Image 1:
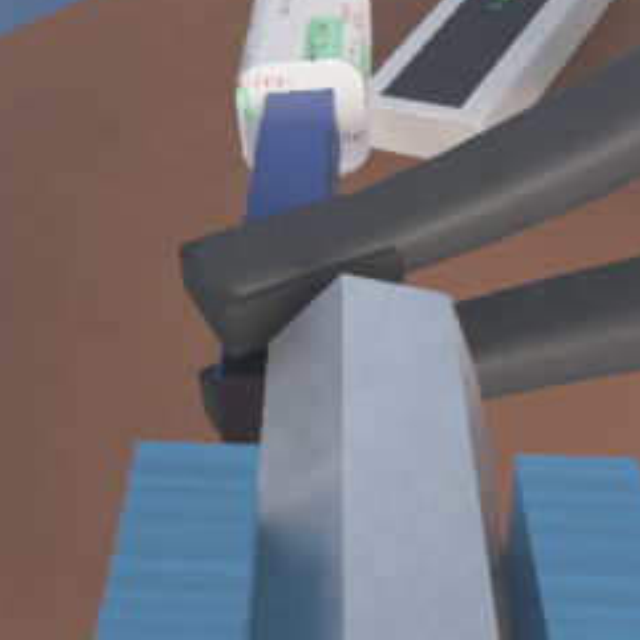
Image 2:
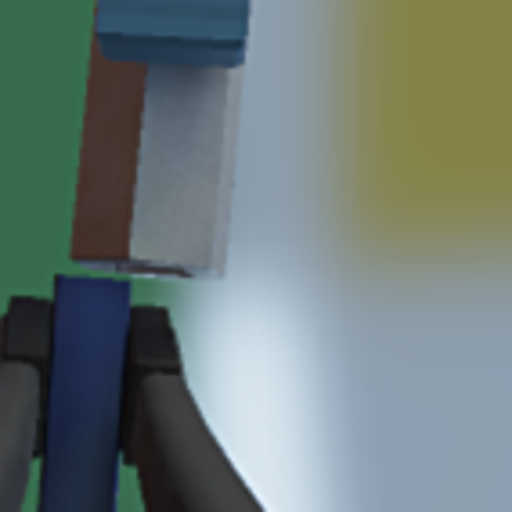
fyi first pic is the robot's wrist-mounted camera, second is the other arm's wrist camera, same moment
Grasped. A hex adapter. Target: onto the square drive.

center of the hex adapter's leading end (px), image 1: [374, 361]
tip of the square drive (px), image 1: [271, 417]
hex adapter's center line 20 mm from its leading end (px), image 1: [381, 519]
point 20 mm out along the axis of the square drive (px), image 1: [253, 587]
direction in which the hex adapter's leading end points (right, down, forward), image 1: [0.02, -0.34, 0.94]
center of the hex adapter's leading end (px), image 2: [147, 270]
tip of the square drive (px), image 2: [91, 281]
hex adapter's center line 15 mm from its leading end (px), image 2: [159, 144]
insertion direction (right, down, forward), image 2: [-0.08, 0.99, -0.11]
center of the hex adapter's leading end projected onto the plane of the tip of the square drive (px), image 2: [147, 275]
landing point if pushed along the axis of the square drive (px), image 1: [374, 356]
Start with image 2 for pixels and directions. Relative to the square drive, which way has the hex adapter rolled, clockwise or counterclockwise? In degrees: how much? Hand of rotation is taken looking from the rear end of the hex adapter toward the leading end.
clockwise, 17.8 degrees
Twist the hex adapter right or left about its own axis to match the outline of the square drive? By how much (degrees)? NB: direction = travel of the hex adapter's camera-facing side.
right, 17.8 degrees
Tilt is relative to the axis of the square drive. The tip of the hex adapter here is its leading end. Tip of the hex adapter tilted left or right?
Left
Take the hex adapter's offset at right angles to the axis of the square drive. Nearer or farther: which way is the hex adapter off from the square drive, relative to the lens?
Nearer
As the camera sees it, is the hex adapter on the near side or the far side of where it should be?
the near side
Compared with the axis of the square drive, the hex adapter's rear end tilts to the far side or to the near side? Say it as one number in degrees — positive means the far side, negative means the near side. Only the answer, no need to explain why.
-1.4
